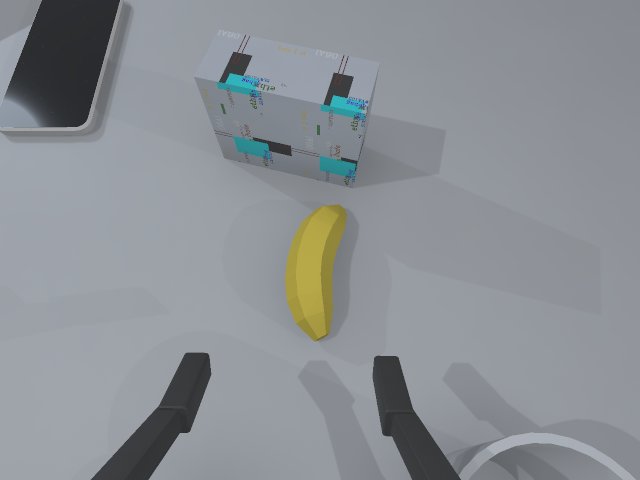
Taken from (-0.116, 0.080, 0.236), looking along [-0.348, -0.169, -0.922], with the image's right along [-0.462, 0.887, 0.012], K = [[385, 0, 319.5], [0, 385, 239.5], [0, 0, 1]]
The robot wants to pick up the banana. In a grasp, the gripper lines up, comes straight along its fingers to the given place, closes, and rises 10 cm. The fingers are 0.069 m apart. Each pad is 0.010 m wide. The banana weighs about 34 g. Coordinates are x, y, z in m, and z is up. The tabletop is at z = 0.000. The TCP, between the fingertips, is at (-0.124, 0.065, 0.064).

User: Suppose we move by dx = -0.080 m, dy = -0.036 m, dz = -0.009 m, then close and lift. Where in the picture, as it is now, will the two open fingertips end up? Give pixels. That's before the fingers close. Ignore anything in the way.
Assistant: (242, 194) and (371, 197)

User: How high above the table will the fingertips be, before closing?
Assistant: 0.055 m

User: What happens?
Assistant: The fingers miss it, and close on air.

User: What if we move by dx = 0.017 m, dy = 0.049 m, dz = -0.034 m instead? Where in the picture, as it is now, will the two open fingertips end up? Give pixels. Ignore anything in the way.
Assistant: (297, 454) and (443, 457)

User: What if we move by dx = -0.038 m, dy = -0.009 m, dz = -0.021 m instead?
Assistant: (248, 290) and (382, 293)
